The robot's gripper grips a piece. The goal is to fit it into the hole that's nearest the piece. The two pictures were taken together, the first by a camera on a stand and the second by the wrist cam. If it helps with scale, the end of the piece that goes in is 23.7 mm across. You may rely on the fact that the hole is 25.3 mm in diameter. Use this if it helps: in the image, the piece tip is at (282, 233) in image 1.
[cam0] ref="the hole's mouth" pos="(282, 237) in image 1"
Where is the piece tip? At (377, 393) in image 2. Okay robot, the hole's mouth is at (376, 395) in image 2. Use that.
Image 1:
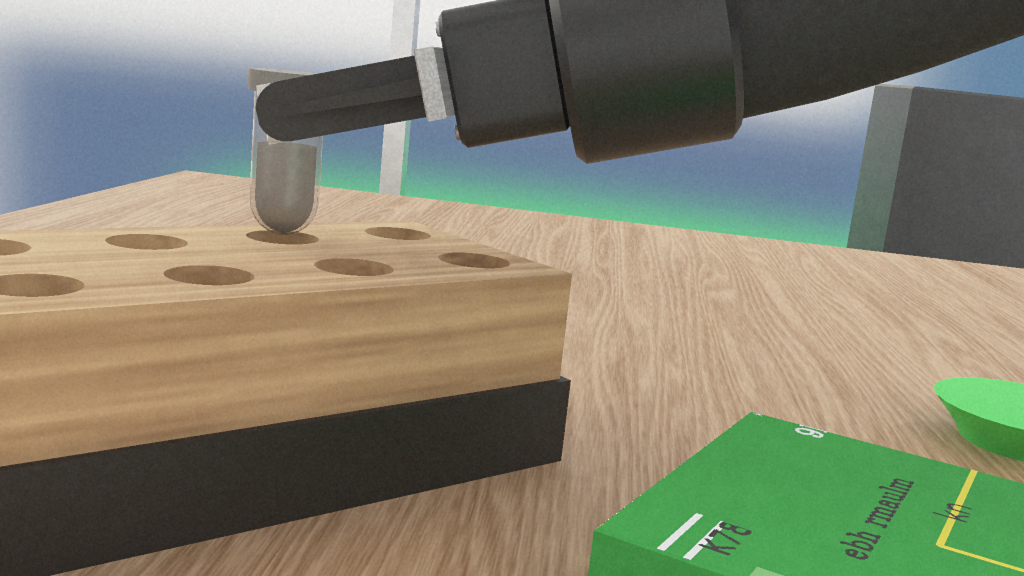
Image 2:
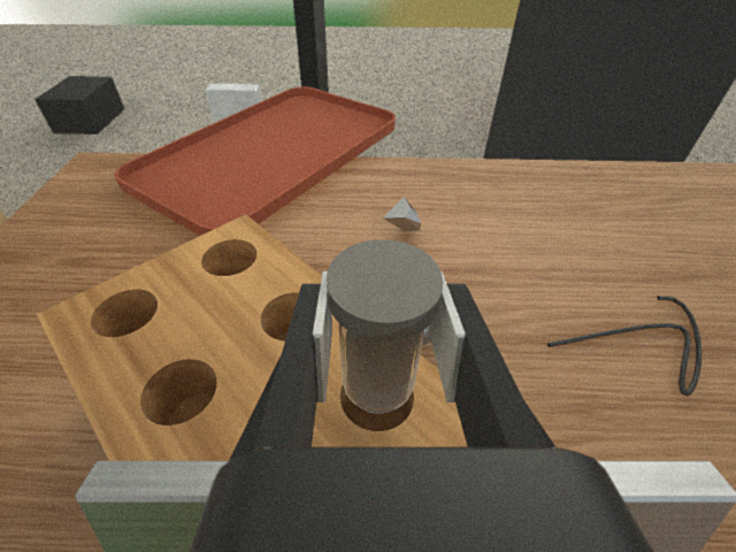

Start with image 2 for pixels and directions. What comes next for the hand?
It's lined up and straight, so slide it straight in.
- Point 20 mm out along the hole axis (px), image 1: (286, 180)
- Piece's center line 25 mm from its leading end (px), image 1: (286, 162)
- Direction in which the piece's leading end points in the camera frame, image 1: [-0.10, 0.97, 0.22]
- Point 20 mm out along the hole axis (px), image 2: (378, 362)
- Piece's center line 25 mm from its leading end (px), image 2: (379, 350)
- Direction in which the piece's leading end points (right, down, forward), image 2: [0.00, 0.71, 0.70]
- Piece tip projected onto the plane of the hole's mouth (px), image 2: (377, 394)
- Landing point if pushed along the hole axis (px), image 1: (282, 237)
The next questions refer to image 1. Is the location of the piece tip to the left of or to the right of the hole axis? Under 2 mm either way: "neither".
neither
